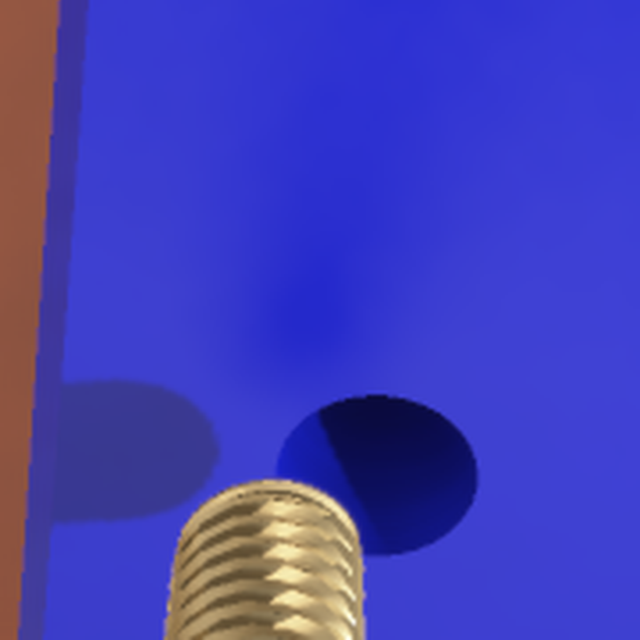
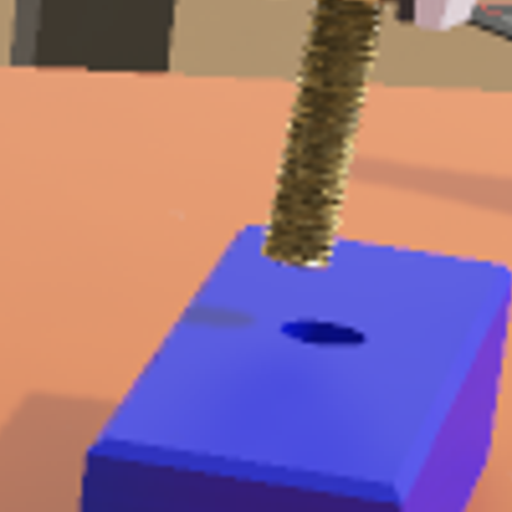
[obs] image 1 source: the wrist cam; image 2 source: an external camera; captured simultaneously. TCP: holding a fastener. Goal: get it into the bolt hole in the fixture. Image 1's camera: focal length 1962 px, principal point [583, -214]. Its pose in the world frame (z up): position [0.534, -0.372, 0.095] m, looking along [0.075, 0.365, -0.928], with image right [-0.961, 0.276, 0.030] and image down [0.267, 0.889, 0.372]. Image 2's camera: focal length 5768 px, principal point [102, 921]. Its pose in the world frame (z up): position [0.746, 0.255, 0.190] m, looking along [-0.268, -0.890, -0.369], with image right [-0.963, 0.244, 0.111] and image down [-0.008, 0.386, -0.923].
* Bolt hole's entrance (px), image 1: [377, 477]
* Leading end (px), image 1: [269, 550]
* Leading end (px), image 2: [294, 259]
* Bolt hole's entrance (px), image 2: [323, 333]
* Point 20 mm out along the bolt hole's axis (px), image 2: [346, 151]
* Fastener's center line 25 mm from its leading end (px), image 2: [343, 31]
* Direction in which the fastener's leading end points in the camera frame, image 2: [-0.20, 0.93, 0.32]
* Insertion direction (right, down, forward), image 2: [-0.11, 0.92, 0.37]
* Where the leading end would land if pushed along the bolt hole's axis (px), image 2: [286, 323]
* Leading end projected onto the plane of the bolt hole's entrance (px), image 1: [287, 437]

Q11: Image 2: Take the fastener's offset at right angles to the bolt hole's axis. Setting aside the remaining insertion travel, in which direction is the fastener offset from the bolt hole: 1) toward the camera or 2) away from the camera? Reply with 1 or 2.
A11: 2

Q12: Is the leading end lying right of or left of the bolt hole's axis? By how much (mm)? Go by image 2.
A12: Left, 4.1 mm

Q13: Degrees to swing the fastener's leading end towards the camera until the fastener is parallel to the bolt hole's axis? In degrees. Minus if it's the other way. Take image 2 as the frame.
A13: -3

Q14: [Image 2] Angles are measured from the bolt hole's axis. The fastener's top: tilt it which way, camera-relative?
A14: Toward the camera.
